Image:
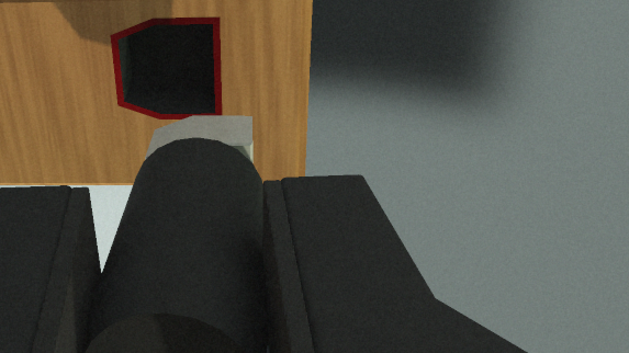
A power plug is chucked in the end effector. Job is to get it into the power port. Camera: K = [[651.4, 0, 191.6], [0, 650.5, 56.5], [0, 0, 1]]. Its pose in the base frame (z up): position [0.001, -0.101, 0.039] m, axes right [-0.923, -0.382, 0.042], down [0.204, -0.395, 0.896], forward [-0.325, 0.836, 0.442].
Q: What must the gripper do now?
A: Swing the power plug's tail end 3 degrees right and 7 degrees away from the camera, pivoting on its leading end. Shift the power plug 7.1 mm left and 7.2 mm toward the camera. Then push it straight in.

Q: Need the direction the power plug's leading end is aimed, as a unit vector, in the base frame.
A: [-0.46, 0.88, 0.13]

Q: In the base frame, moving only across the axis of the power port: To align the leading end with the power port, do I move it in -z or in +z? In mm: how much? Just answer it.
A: -z, 8.2 mm

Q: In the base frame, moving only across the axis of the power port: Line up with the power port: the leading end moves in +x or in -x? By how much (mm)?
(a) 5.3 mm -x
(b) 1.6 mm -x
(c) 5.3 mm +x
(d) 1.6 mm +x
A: c

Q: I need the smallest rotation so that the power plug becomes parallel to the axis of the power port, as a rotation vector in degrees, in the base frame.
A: [-7, -3, -2]

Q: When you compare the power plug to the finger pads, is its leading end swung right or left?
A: right
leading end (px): (204, 162)
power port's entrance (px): (167, 70)
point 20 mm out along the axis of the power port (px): (152, 144)
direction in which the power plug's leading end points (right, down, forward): [0.09, -0.32, 0.94]
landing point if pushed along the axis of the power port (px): (207, 116)
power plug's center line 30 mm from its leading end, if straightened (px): (192, 339)
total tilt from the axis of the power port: 8 degrees
